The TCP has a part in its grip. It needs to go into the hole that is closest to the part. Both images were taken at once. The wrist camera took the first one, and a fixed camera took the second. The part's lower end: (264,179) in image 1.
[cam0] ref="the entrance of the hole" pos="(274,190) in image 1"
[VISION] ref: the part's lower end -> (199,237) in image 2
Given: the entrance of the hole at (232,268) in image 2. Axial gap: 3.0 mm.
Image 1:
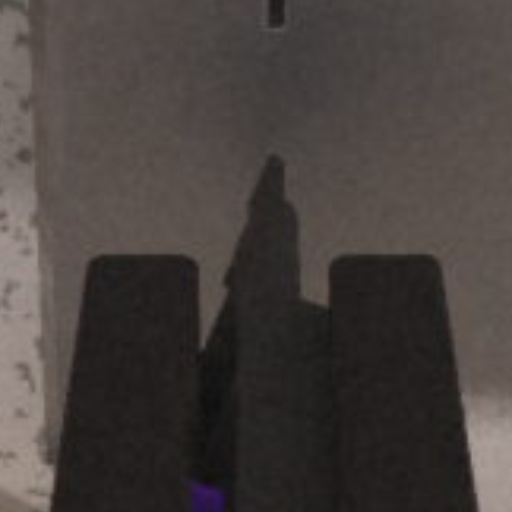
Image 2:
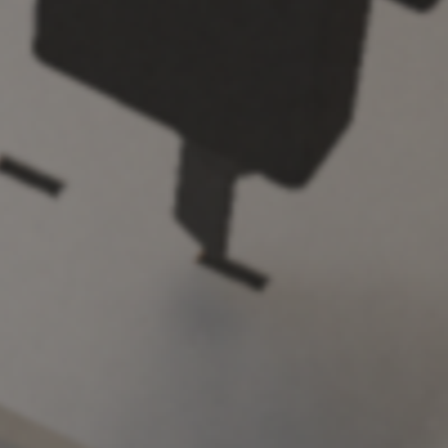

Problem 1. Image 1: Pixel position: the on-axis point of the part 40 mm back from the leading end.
(264,460)
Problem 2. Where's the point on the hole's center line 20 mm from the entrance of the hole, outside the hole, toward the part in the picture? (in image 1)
(264,290)
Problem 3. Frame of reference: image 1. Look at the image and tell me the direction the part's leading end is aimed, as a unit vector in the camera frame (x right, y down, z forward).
[-0.01, -0.45, 0.89]
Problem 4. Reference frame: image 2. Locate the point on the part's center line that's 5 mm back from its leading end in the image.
(204,193)
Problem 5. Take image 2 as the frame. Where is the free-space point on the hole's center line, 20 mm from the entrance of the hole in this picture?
(224,83)
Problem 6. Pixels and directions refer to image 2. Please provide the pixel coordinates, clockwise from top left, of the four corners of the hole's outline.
(205,246), (270,276), (260,291), (195,261)
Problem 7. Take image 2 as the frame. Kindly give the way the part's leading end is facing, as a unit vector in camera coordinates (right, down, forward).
[-0.11, 0.61, 0.79]
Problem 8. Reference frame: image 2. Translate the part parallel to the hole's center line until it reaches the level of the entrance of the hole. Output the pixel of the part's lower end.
(200,263)
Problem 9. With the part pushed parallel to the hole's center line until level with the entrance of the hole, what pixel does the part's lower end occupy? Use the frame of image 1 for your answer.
(266,166)
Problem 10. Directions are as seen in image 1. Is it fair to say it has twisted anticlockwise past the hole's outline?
No
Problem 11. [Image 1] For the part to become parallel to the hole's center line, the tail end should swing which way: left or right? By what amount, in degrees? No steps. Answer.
left, 3 deg
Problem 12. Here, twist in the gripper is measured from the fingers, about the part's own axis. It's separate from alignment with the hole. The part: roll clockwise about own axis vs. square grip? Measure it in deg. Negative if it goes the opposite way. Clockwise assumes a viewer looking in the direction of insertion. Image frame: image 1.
21
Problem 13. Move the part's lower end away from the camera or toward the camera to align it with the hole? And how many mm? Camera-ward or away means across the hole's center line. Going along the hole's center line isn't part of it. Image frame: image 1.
away, 2.0 mm
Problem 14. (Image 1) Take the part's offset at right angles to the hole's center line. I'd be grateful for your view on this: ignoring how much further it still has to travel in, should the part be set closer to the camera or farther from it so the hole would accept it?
farther
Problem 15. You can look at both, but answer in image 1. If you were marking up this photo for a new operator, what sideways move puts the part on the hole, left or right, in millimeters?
Right, 0.8 mm
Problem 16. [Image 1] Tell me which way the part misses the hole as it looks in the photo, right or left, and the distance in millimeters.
Left, 0.8 millimeters
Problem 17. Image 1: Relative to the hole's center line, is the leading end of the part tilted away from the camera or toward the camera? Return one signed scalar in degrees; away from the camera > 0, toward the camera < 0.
-5
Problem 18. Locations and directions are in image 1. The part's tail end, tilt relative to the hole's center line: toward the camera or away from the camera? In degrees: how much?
away, 5 deg
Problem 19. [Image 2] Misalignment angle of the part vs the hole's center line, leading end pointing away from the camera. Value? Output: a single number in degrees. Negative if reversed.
1
